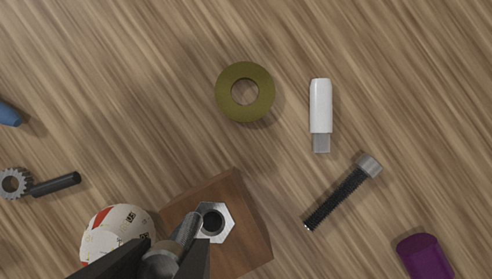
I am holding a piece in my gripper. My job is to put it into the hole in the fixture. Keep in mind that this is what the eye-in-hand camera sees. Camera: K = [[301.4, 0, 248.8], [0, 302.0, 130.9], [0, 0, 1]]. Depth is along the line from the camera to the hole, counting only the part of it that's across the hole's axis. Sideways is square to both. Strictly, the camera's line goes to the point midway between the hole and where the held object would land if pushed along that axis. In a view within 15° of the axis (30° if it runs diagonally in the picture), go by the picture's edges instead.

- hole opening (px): (211, 222)
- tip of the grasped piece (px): (193, 220)
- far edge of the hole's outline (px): (206, 232)
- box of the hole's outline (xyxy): [201, 212, 222, 233]
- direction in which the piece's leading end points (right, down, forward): [0.00, 0.01, 1.00]
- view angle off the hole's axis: 18°
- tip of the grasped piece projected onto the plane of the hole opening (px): (194, 219)
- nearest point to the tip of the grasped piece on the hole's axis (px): (210, 224)
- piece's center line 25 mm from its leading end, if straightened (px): (185, 234)
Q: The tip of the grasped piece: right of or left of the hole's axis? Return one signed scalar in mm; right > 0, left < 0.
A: -10.2
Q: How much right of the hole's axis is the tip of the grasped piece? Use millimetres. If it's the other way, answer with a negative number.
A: -10.2
